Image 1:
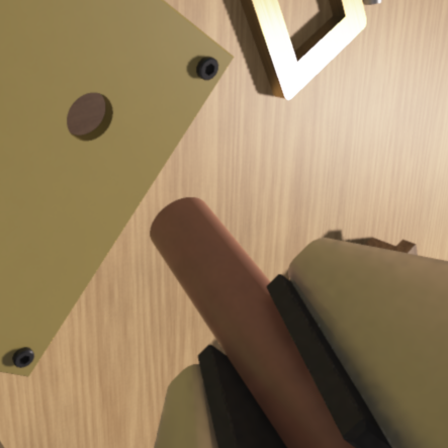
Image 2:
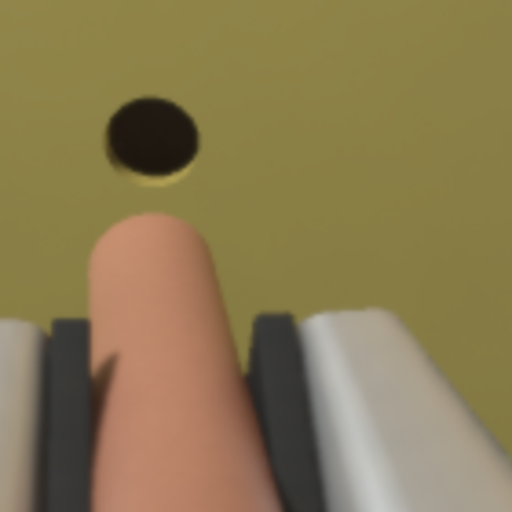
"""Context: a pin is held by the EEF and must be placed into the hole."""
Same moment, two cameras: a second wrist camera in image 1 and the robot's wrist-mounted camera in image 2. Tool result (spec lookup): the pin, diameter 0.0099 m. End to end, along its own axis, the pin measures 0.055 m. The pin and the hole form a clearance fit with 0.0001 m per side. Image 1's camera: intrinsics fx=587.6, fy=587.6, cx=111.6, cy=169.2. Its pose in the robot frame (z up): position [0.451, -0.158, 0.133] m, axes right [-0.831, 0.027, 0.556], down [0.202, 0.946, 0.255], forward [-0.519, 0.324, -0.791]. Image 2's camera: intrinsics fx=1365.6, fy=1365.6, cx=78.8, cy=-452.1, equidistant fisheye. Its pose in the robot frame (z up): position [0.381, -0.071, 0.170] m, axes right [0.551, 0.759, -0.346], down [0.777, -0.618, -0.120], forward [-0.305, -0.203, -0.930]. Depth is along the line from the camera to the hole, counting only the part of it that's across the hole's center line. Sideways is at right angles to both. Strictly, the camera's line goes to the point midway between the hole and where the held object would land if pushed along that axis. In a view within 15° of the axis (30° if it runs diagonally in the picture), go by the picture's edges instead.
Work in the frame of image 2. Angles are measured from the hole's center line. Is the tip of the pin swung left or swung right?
It's swung left.
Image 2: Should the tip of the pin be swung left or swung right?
It should be swung right.
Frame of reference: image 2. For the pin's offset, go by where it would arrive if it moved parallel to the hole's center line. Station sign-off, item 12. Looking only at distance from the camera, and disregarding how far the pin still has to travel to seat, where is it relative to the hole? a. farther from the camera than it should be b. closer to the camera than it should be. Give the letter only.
b
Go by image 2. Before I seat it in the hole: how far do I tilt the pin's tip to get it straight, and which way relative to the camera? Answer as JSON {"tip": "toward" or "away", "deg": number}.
{"tip": "toward", "deg": 3.5}
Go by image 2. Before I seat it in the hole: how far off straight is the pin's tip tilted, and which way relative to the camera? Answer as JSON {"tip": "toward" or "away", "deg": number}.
{"tip": "away", "deg": 3.5}
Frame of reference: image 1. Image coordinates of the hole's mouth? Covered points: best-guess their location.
[90, 117]
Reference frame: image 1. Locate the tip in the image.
[179, 223]
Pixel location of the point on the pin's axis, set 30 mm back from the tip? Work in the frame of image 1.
[303, 391]
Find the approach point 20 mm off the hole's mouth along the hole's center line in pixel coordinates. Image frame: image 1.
[141, 157]
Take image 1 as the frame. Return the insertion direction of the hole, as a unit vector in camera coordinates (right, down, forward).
[-0.47, -0.42, 0.78]
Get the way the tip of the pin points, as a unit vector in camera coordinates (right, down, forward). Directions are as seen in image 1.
[-0.37, -0.55, 0.75]
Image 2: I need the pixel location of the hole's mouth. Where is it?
[151, 142]
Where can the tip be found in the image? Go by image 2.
[151, 270]
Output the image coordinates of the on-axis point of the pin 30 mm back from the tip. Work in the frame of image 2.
[176, 448]
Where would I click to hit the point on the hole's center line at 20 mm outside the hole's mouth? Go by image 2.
[125, 204]
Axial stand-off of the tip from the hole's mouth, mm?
36 mm
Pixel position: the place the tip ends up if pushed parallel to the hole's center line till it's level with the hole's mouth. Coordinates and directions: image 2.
[192, 143]
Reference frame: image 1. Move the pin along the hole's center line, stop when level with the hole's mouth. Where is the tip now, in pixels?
[78, 135]
